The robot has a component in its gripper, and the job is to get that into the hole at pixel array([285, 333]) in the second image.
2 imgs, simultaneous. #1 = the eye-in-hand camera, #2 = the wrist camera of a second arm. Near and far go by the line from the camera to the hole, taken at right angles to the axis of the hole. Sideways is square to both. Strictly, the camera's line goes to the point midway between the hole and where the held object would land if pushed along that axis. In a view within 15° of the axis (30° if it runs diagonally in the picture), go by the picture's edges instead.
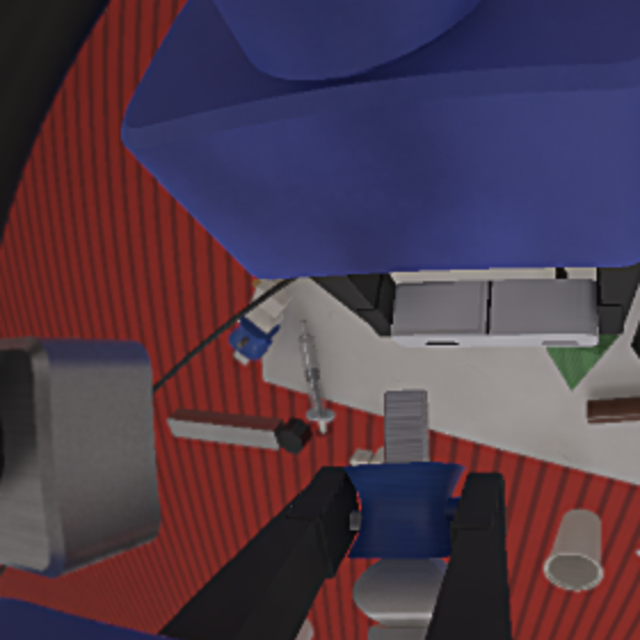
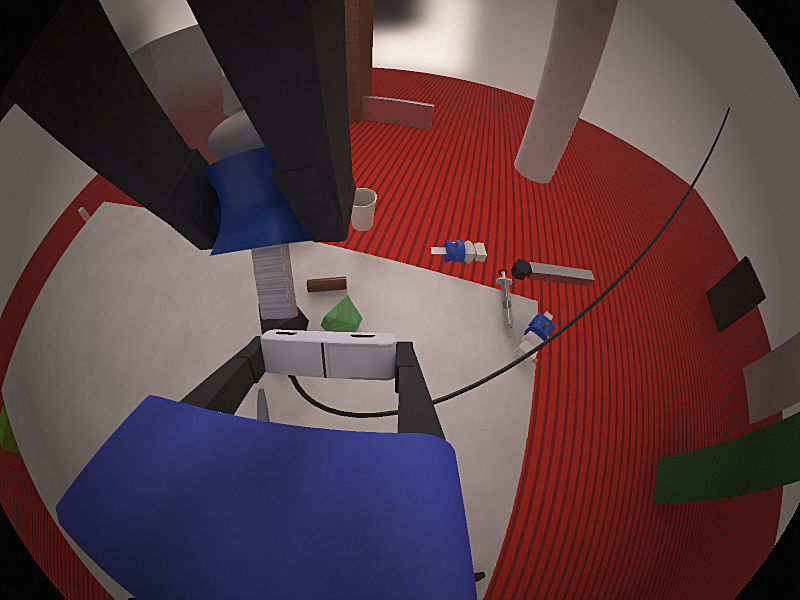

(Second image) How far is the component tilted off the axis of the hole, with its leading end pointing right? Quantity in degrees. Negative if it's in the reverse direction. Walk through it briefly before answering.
Leading end at x=278, y=317
30 mm back along its center line: x=263, y=200
If it were straight, that would be at x=273, y=199
The difference has a component of 9.8 px left
At about 3.91 px/mm, that's 9.8 / 3.91 = 2.5 mm
Its tail end leans asin(2.5 / 30) = 5° that way, so its leading end points right
Final answer: 5
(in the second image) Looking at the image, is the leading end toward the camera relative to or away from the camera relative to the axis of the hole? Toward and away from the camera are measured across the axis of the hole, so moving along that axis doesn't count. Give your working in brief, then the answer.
The second image: leading end at x=278, y=317, hole at x=285, y=333
The first image: leading end at x=404, y=391, hole at x=560, y=342
Let g be the gap along the axis, d the offset away from the second image's camera, and s the offset to the right in the second image
s ≈ -2.2 mm
In the second image it looks 4.2 mm out along the axis: 0.95 g + 0.3 d = 4.2
In the first image it looks -36.9 mm across the axis (right is positive): 0.52 d - 0.85 s = -36.9
Solving: g = 28.0 mm, d = -74.6 mm
Final answer: toward
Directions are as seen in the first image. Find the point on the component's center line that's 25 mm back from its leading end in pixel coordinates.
x=406, y=496
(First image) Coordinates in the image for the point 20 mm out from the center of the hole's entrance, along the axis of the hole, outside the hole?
x=558, y=400
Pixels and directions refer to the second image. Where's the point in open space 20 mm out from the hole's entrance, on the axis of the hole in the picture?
x=282, y=296
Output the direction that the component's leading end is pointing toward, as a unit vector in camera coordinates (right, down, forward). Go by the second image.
[0.07, 0.97, 0.23]
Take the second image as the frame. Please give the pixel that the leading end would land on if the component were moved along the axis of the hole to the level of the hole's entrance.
x=291, y=410
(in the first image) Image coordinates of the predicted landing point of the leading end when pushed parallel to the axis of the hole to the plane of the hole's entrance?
x=412, y=278
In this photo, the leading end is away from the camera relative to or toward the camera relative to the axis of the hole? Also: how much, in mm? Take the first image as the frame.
60.7 mm toward
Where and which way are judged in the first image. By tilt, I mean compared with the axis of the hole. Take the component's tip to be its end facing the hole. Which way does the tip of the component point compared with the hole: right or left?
Left
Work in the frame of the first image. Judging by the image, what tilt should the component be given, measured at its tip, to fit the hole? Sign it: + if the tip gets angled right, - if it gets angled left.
4°
